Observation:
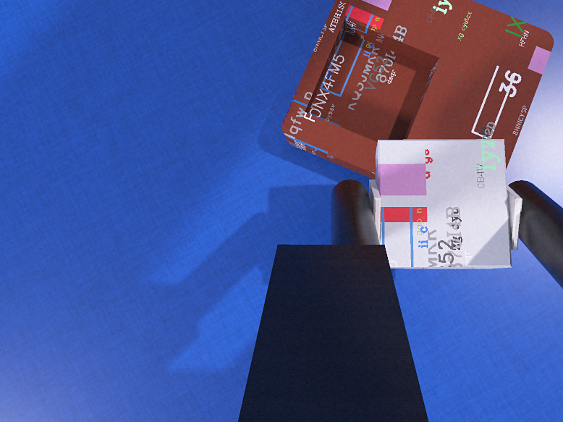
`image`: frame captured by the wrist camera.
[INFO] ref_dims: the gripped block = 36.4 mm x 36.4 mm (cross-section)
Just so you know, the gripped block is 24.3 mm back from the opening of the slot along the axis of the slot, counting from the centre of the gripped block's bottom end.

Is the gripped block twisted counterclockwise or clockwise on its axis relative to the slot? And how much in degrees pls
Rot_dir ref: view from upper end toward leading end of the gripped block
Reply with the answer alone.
counterclockwise, 22 degrees
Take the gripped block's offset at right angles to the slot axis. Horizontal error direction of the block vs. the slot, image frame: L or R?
R
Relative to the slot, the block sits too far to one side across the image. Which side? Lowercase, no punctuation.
right
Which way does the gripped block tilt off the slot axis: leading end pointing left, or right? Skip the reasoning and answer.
right
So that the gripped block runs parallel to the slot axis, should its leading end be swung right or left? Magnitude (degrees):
left, 3 degrees
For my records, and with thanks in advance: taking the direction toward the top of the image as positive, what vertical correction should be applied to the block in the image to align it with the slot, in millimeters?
+49 mm
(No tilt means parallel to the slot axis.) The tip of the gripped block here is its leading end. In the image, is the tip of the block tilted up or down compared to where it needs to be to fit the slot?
down
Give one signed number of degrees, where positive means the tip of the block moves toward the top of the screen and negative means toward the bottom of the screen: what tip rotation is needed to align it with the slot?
6
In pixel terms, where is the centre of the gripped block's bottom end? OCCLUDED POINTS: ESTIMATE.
(430, 212)
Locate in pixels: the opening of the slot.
(372, 84)
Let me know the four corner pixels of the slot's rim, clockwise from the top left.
(344, 18), (439, 58), (401, 152), (304, 111)
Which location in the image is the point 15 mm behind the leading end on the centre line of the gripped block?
(436, 207)
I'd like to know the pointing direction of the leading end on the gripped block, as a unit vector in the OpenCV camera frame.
[0.03, 0.20, 0.98]
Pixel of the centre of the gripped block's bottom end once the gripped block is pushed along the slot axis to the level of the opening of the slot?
(417, 213)
